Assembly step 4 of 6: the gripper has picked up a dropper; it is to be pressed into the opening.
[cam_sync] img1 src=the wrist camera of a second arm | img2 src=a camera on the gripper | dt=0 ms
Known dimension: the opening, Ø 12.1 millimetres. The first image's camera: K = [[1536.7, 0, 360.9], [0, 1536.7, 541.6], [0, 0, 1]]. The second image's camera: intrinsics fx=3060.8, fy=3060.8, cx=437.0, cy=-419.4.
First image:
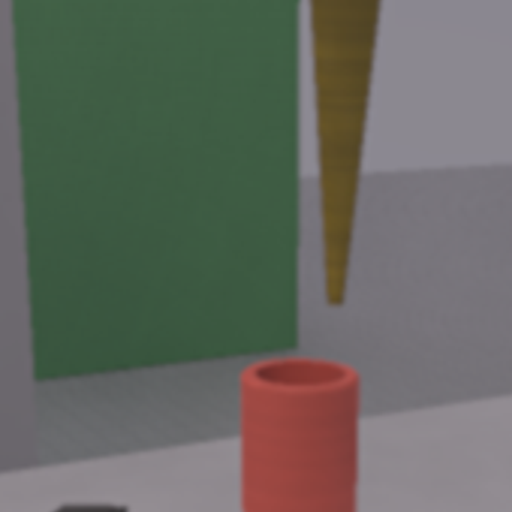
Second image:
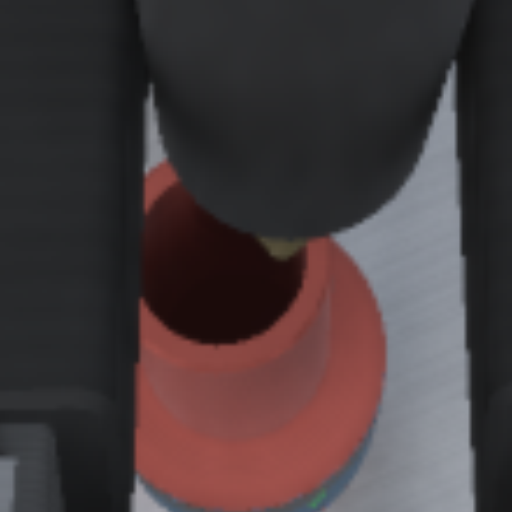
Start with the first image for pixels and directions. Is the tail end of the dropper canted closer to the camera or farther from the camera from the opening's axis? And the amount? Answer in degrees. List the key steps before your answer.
If it were straight, the dropper would be seen about 77° from end-on
It's seen about 76° from end-on
Its tail end leans 77 - 76 = 1° closer to the camera, so its bottom points farther from the camera
Answer: Closer, 1°
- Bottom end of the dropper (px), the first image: [335, 303]
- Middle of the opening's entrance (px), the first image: [300, 373]
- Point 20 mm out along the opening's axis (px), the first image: [301, 220]
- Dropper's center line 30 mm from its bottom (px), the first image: [343, 62]
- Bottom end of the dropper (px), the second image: [283, 240]
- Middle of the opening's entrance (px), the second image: [220, 256]
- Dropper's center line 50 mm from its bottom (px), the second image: [293, 111]
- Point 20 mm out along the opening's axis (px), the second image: [211, 211]
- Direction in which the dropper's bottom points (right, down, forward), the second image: [-0.06, 0.33, 0.94]
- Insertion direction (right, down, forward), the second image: [-0.04, 0.35, 0.94]
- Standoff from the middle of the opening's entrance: 9.4 mm
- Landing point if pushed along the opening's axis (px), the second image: [284, 260]
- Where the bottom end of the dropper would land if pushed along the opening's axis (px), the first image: [334, 373]
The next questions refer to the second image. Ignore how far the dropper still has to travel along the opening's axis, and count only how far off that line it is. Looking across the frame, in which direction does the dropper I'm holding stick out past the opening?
To the right.
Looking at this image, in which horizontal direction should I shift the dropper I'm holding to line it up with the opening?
To the left.
